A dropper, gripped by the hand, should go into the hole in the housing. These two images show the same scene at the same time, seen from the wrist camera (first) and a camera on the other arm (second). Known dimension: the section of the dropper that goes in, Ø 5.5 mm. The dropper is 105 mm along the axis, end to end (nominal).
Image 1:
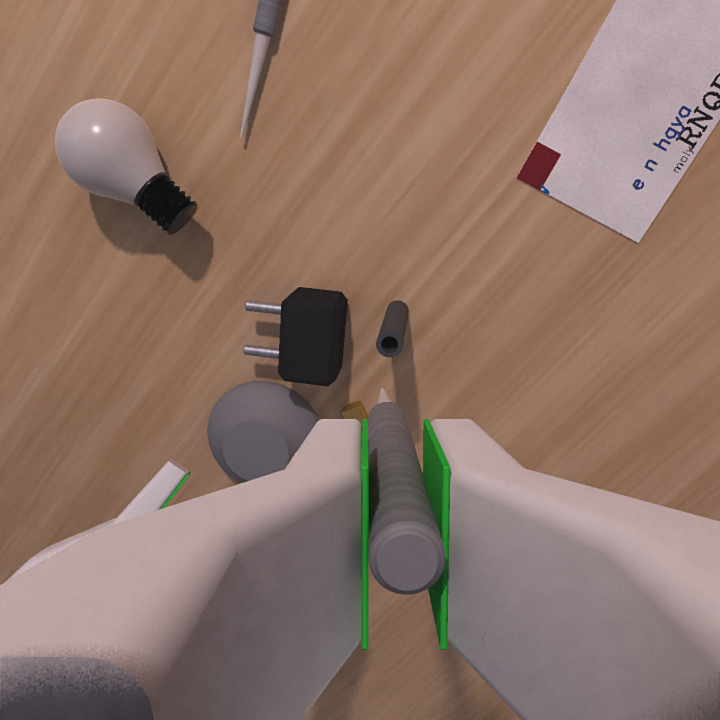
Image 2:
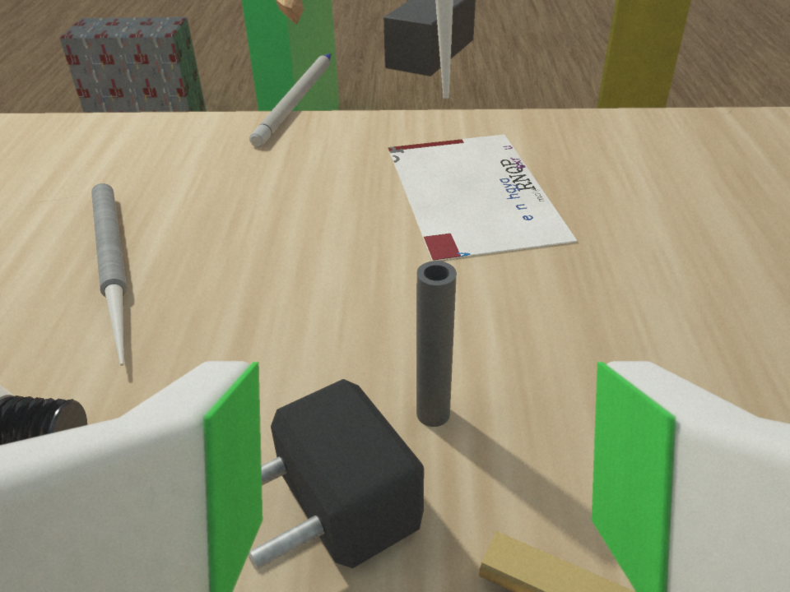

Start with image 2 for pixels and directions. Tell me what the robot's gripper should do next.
Swing the dropper's rear end 3° right and 12° toward the camera, pivoting on its tip. Shift the dropper 1 mm left. Then push it straight in.
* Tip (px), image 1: (382,390)
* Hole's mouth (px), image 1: (389,344)
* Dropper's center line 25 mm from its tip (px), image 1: (385,408)
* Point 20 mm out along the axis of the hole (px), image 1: (384,362)
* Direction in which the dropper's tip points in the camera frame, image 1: [0.00, -0.12, 0.99]
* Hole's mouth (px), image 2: (436,272)
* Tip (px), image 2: (446,97)
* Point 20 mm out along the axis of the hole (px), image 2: (438,199)
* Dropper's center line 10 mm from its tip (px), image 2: (445,43)
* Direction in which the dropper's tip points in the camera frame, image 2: [0.05, 0.89, 0.46]
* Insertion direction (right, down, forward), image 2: [0.02, 0.77, 0.64]
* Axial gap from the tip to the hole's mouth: 43 mm
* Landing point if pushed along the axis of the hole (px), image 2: (441,271)
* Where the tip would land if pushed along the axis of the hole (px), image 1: (392,345)
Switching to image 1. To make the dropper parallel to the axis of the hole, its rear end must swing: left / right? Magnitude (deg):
Left, 4°
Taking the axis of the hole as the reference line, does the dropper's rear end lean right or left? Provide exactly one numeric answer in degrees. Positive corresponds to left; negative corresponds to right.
-4
